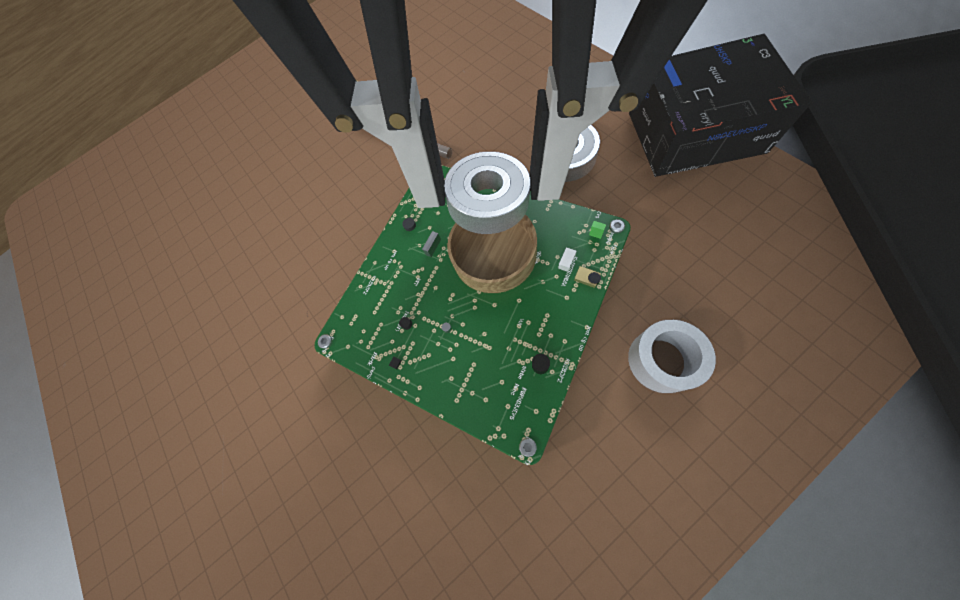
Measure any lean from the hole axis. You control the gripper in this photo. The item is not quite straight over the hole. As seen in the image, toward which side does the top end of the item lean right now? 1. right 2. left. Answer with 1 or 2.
1

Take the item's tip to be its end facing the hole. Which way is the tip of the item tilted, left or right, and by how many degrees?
Left, 6 degrees

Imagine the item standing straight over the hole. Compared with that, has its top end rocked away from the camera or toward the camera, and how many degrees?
Away from the camera, 4 degrees.

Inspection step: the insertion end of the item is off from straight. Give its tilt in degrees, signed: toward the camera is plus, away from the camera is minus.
4°

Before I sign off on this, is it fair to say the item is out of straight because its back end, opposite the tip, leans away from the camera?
Yes

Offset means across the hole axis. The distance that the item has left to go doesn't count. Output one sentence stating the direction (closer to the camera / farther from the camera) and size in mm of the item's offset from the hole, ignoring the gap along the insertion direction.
The item is 15.4 mm farther from the camera.
